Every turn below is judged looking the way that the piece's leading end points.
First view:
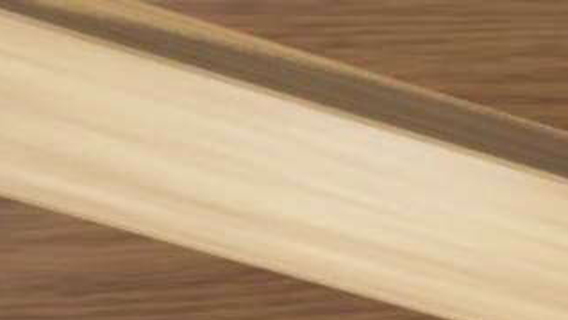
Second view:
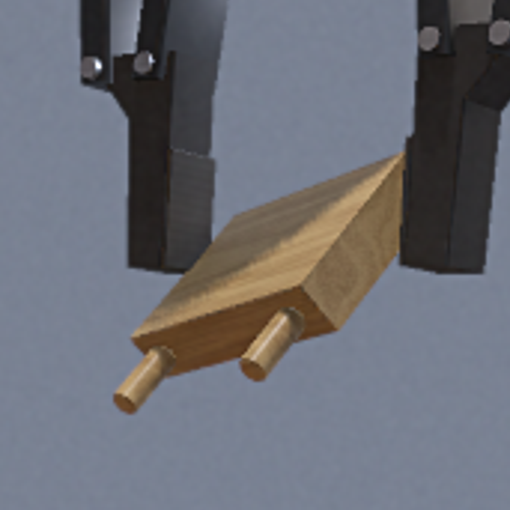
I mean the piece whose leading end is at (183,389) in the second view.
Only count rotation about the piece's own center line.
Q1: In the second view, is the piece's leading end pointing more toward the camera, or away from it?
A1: toward

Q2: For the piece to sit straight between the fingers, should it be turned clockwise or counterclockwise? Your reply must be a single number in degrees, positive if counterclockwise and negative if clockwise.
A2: 19

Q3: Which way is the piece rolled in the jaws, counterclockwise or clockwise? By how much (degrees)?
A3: 19 degrees clockwise
